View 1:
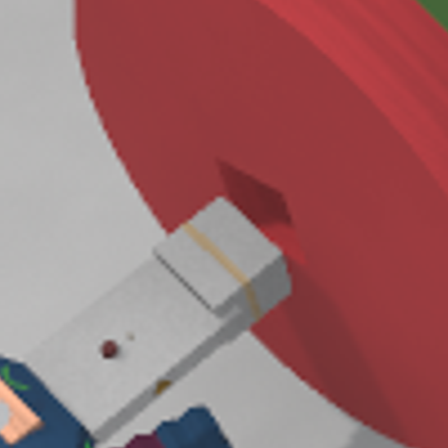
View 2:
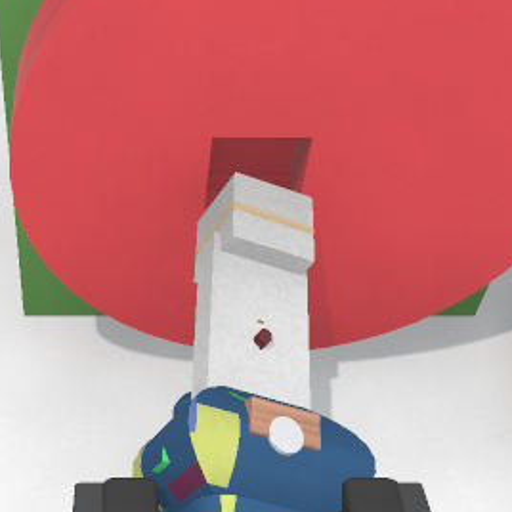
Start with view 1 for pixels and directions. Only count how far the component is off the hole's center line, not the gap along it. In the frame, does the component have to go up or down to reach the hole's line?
It has to go up in the frame.

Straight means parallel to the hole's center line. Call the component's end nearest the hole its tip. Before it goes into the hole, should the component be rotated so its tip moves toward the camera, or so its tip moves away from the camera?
It should be rotated so its tip moves away from the camera.

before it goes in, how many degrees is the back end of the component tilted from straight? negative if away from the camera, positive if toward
-10°

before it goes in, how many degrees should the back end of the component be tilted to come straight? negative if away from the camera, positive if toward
+10°

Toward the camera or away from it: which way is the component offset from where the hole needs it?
Away

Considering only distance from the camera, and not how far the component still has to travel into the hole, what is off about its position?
It is too far from the camera
